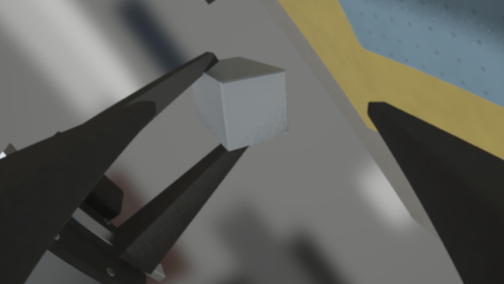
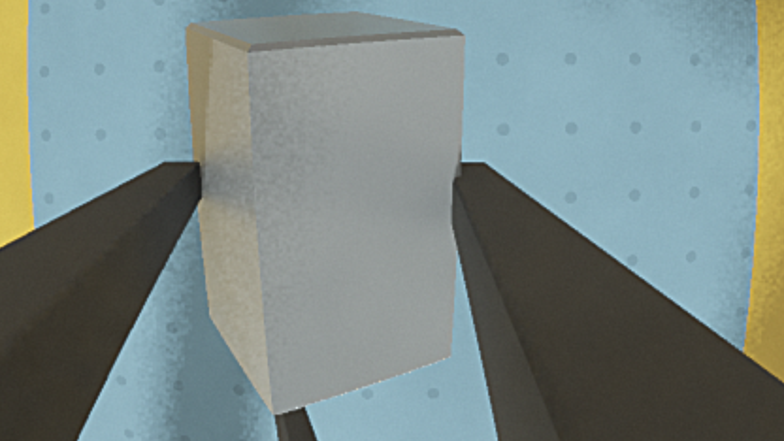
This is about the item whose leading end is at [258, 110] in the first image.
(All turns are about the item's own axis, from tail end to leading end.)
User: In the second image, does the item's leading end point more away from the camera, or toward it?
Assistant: Away
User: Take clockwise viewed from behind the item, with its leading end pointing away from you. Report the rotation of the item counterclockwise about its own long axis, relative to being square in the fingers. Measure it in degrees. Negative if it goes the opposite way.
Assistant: 29.5
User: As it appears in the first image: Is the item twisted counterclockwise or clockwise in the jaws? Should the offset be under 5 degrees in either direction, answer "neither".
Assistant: Clockwise
